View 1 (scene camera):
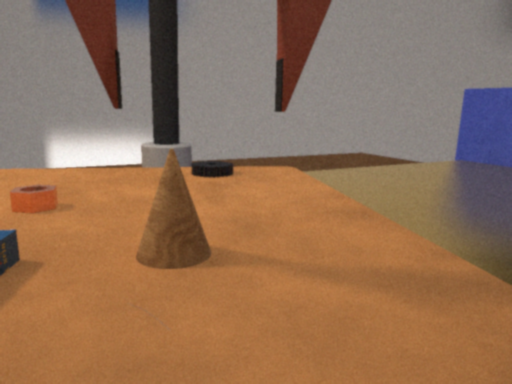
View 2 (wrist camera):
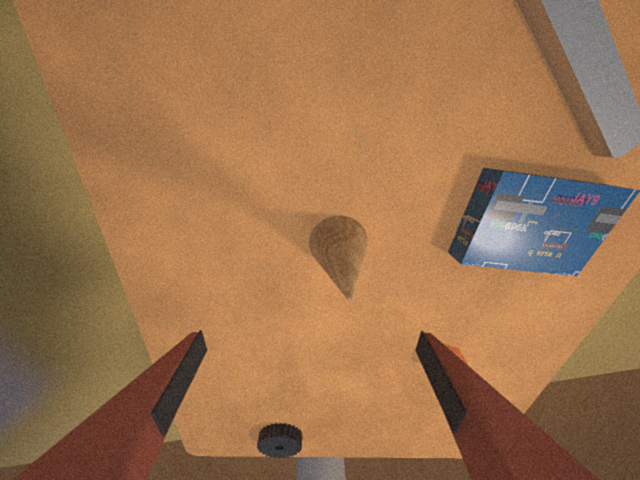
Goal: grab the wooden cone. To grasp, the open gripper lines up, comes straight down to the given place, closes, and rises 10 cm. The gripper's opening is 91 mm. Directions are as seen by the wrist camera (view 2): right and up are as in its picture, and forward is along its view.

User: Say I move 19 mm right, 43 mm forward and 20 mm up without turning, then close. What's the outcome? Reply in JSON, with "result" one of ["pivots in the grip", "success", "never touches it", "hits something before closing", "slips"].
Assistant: {"result": "success"}
